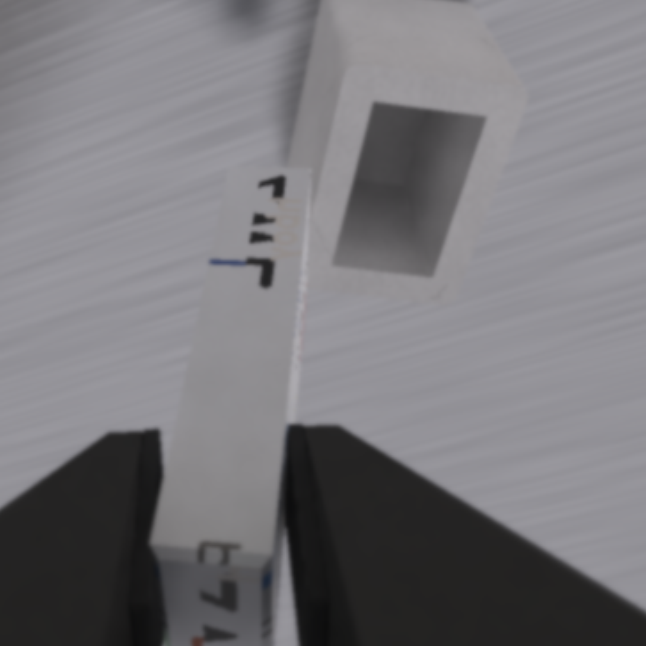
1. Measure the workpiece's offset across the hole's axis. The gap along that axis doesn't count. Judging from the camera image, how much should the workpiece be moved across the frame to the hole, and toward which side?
20.0 mm toward the right
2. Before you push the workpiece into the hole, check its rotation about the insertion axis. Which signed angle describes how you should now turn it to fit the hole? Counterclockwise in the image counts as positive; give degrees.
-10°
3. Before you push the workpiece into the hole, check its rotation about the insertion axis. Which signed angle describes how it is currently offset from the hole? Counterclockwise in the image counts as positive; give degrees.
+10°
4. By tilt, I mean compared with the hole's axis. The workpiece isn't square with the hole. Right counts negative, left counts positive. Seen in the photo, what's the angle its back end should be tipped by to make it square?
-8°
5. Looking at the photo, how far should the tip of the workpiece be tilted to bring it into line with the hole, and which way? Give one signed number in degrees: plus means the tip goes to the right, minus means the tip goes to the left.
-8°
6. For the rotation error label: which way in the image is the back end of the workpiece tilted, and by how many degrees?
Left, 8°
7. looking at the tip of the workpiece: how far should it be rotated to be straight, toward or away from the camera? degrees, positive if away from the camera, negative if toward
+4°
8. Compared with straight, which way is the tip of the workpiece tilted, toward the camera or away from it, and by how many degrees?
Toward the camera, 4°
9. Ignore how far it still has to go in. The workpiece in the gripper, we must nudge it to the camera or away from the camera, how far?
Away from the camera, 9.7 mm.
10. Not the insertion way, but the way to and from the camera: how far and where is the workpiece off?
9.7 mm too close to the camera
